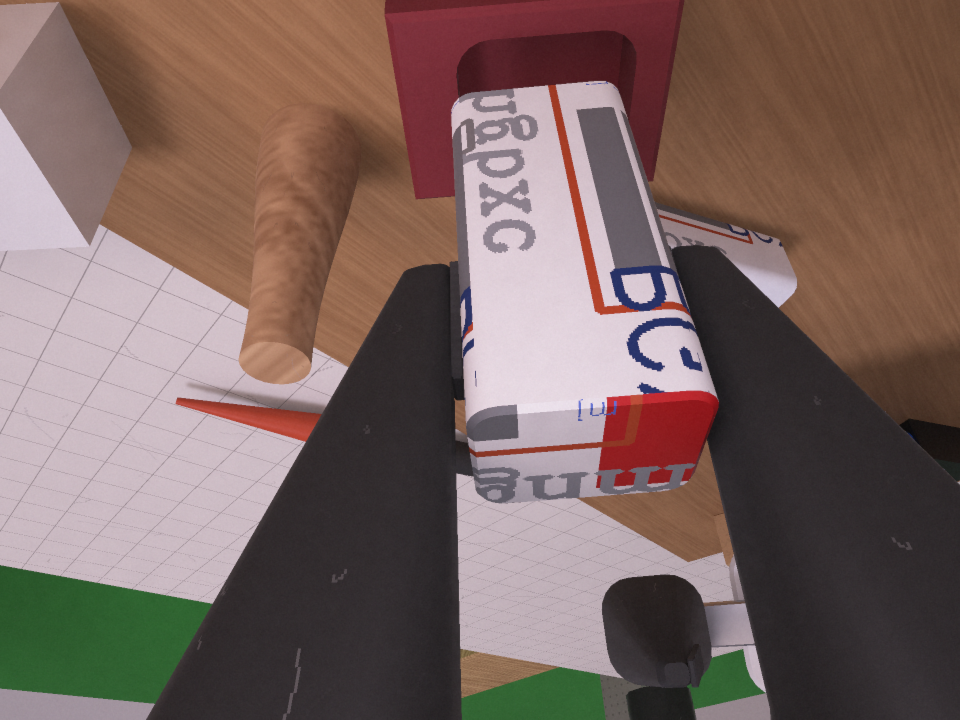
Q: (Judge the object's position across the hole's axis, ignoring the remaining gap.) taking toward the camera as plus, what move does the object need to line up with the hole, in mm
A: -4.8 mm

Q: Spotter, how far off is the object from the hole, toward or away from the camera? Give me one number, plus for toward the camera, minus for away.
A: +4.8 mm

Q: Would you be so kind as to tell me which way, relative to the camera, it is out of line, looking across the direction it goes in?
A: Toward the camera

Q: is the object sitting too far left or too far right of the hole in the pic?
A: too far left
